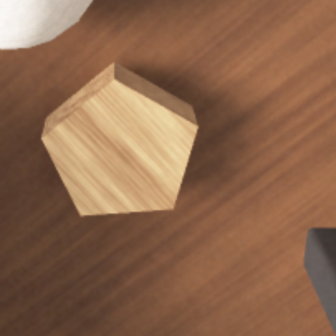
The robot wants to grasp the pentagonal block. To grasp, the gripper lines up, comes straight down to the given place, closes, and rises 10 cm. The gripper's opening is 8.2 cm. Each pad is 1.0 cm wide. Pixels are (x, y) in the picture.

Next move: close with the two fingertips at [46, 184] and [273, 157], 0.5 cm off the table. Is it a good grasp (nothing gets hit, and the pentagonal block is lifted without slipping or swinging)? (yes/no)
yes
